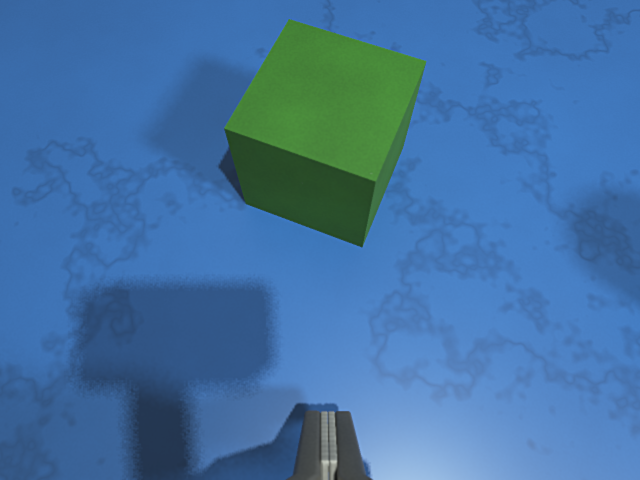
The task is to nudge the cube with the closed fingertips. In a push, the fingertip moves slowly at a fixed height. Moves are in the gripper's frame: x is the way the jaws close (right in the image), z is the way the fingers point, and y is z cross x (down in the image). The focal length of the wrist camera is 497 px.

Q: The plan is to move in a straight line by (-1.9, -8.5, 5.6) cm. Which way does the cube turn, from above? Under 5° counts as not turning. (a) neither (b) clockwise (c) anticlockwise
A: b

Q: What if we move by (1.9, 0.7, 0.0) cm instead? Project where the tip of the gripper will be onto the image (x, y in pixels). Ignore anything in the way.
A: (390, 447)

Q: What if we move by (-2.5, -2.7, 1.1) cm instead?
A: (246, 326)
